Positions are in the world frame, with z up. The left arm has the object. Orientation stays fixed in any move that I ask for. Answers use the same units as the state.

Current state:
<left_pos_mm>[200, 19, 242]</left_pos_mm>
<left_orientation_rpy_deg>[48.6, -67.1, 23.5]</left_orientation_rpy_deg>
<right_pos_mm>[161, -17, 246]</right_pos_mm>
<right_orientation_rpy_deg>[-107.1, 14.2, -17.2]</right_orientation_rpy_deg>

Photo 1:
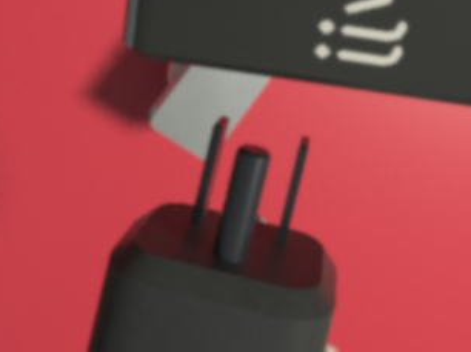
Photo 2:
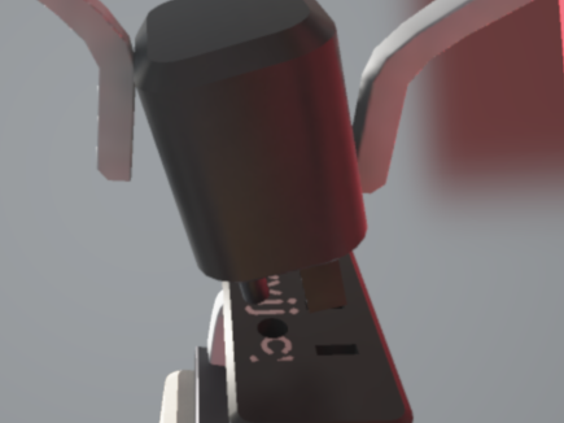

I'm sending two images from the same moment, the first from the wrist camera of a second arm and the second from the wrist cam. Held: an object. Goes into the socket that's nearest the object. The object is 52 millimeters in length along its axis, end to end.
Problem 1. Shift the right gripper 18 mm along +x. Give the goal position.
[179, -17, 246]
